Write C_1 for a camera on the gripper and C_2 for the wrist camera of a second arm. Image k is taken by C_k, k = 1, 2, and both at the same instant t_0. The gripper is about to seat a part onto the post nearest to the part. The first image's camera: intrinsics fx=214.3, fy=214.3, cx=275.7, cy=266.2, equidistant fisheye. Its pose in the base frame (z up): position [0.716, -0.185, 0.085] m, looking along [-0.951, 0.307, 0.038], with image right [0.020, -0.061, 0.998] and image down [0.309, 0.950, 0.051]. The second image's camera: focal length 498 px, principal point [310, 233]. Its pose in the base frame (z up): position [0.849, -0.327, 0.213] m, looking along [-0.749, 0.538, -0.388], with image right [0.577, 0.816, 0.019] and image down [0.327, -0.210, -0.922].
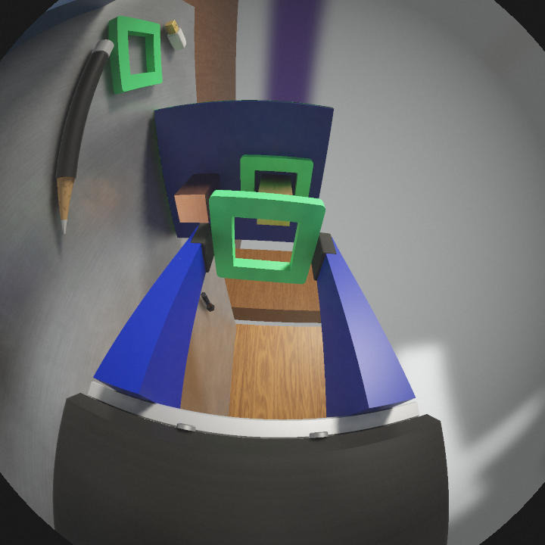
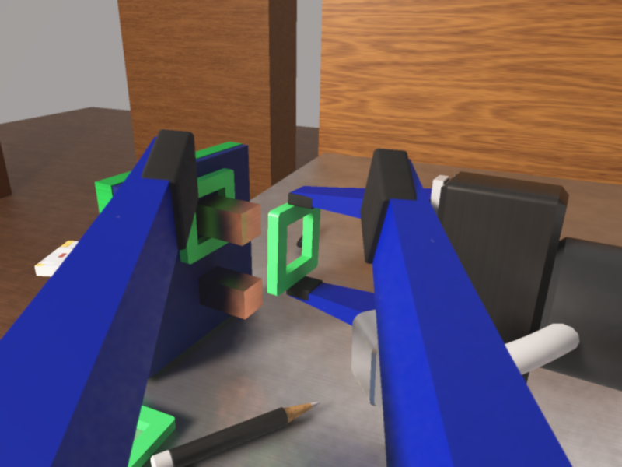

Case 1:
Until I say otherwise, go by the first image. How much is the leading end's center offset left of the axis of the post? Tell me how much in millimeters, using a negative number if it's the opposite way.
5

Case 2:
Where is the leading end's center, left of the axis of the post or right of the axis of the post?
left

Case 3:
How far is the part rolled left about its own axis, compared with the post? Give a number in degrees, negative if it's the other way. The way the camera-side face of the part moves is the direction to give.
-2

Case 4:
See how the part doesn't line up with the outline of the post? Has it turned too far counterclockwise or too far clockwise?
clockwise
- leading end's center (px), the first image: [264, 238]
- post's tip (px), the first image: [274, 211]
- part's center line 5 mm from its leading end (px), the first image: [263, 243]
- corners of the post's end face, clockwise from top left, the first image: [257, 195], [292, 197], [289, 226], [257, 224]
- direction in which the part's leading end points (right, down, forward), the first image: [0.01, -0.70, 0.72]
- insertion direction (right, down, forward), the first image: [0.01, -0.70, 0.71]
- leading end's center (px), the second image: [290, 240]
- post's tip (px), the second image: [251, 224]
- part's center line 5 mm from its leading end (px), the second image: [297, 242]
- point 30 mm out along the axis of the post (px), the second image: [289, 233]
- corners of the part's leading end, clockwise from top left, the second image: [267, 211], [312, 190], [308, 264], [267, 294]
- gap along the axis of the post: 30 mm
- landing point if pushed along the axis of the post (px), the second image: [251, 231]
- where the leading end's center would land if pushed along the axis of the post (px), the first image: [266, 210]

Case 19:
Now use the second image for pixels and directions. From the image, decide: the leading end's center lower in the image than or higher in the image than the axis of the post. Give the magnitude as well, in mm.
lower, 4 mm
